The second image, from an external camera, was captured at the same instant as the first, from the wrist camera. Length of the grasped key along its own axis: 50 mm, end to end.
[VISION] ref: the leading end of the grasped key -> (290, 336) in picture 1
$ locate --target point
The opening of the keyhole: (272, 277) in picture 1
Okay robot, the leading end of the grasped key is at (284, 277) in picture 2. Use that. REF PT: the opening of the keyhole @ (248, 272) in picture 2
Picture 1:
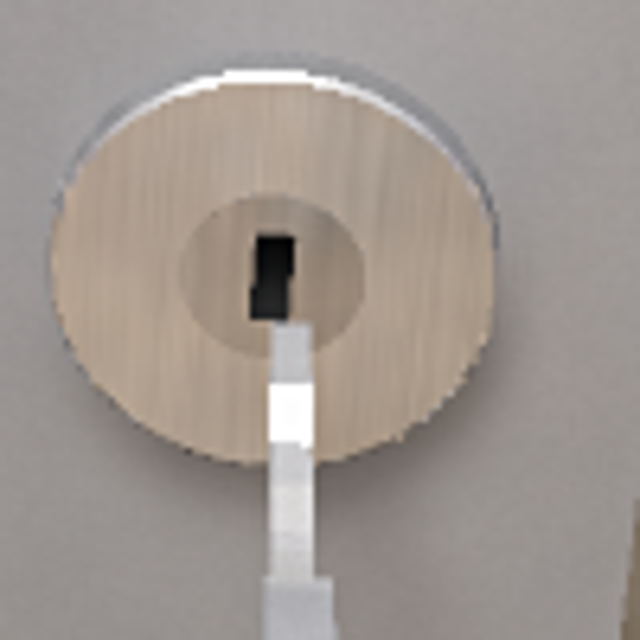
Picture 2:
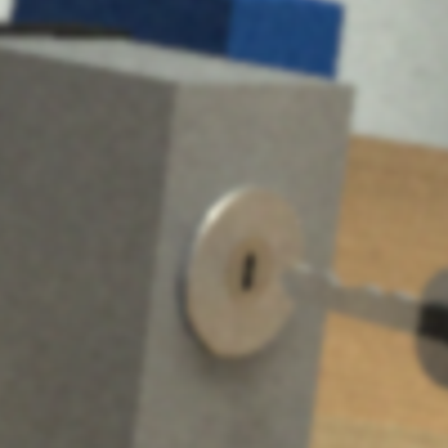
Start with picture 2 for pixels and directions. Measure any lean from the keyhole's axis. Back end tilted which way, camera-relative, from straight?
Away from the camera.
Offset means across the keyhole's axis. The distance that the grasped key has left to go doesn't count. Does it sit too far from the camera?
Yes.
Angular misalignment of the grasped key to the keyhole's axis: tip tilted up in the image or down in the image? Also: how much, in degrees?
Up, 2 degrees
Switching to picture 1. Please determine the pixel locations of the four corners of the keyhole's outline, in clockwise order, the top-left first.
(255, 231), (296, 235), (288, 322), (248, 319)
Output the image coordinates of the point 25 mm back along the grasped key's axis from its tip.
(291, 613)
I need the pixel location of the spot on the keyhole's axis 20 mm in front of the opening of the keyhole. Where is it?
(257, 466)
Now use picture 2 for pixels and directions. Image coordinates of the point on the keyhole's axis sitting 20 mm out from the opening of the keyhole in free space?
(337, 294)
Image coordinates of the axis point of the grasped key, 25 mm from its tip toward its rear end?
(401, 310)
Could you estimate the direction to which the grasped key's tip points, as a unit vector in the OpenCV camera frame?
[-0.69, -0.22, 0.69]
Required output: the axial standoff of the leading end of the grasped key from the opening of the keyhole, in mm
6.9 mm
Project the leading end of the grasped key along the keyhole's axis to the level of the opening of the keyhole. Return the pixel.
(254, 270)
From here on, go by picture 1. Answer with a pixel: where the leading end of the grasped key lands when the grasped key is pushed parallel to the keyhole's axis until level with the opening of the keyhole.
(293, 275)
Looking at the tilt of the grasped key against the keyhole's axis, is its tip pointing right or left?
Left
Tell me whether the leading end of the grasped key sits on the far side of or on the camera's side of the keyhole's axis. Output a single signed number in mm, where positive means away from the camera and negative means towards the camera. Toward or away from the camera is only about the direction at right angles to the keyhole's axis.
-0.2
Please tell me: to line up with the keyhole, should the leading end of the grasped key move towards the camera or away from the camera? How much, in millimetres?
Away, 0.2 mm
